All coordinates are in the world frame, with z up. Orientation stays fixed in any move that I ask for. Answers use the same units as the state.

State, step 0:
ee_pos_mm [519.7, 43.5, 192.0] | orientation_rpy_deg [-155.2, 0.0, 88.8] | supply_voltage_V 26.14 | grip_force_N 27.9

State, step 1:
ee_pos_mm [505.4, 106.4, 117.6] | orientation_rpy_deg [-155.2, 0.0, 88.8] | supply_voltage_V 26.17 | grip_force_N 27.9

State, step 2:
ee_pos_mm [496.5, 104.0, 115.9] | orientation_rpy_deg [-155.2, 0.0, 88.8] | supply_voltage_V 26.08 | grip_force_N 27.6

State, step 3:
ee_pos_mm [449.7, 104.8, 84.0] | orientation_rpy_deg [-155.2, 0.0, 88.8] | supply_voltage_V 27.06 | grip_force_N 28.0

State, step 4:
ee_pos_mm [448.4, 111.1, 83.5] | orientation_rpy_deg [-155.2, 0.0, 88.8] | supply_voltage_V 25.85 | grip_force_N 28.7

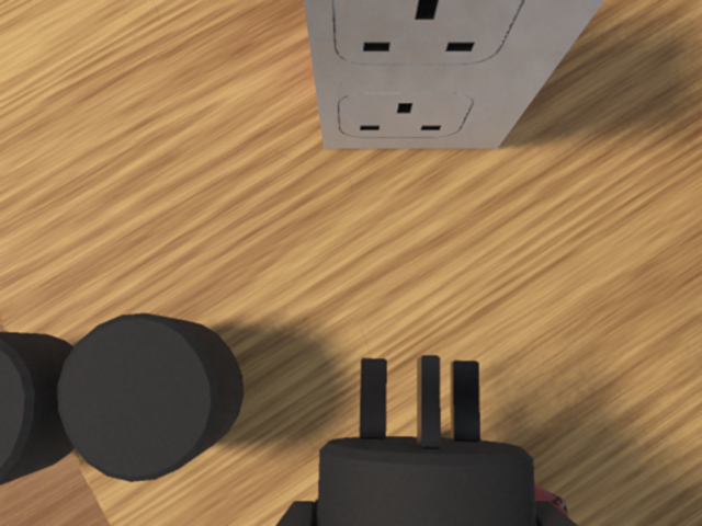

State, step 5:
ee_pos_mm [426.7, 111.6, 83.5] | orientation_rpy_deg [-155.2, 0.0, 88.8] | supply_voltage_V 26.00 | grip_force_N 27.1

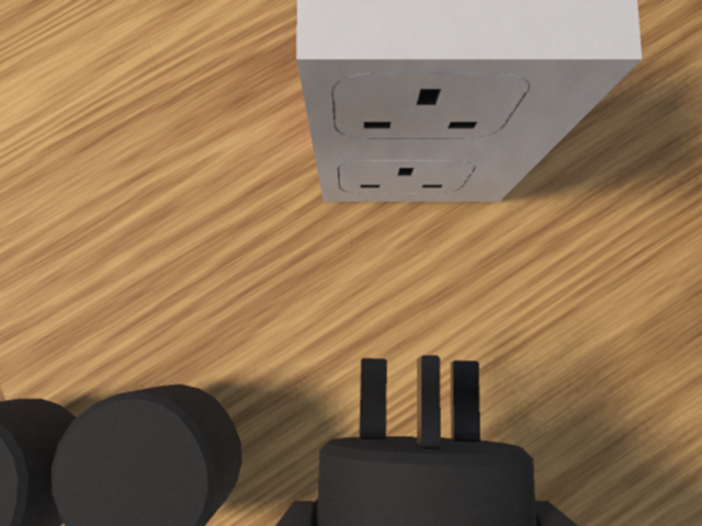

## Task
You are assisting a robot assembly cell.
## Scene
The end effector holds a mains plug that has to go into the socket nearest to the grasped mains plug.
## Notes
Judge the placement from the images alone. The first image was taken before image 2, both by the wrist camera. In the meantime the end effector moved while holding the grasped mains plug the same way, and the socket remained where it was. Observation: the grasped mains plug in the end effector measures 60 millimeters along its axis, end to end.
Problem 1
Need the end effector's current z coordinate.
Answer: 83.5
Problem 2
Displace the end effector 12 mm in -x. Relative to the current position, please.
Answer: [-12.0, 0.0, 0.0]
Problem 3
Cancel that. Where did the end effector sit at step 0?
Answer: [519.7, 43.5, 192.0]
